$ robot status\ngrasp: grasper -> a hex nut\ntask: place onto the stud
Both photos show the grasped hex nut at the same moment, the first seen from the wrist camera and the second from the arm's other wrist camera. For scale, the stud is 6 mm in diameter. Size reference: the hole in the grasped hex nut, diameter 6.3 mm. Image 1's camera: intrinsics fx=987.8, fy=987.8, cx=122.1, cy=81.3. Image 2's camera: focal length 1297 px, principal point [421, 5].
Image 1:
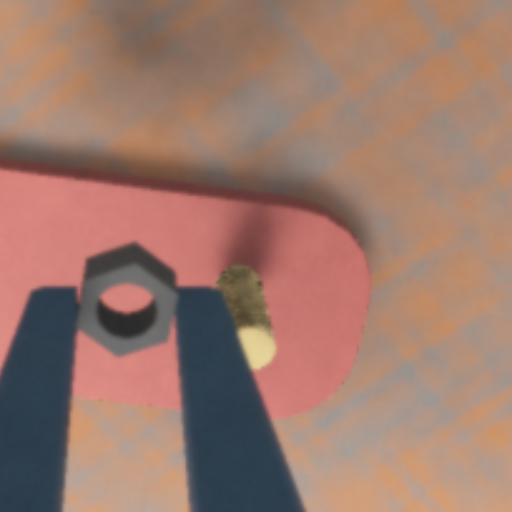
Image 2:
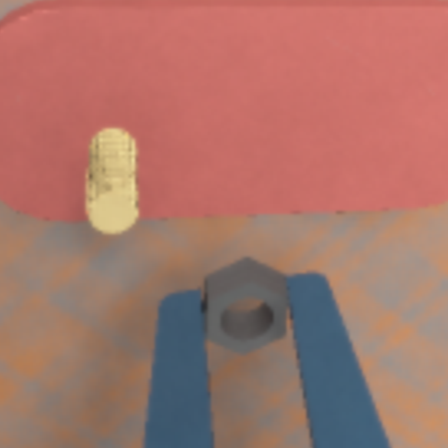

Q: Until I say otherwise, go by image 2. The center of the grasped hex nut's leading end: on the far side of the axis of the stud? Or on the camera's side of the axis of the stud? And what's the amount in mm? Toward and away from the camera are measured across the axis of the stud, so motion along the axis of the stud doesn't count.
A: Far side, 10.0 mm
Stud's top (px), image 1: [250, 349]
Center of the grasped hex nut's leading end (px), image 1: [126, 286]
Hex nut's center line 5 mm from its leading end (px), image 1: [126, 311]
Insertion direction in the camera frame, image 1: [0.02, -0.31, 0.95]
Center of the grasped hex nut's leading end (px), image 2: [243, 291]
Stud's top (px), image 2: [112, 214]
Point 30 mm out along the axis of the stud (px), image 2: [114, 393]
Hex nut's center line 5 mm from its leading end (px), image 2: [247, 318]
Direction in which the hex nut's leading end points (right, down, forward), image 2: [-0.20, -0.45, 0.87]
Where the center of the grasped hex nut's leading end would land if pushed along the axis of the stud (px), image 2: [240, 267]
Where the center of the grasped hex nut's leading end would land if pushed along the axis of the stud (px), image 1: [127, 264]
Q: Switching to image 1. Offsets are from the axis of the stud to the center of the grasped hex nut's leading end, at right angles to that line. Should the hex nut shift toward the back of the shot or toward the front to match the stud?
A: Toward the back
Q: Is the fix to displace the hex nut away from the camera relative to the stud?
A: Yes
